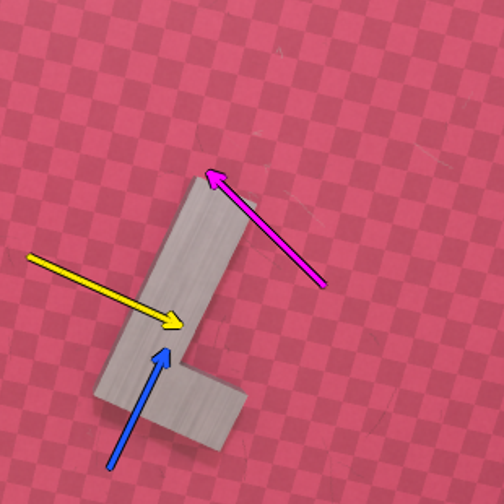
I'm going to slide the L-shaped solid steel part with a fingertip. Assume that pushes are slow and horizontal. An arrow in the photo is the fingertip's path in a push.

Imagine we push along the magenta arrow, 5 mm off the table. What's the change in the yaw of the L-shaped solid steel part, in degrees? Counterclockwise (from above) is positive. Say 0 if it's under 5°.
21
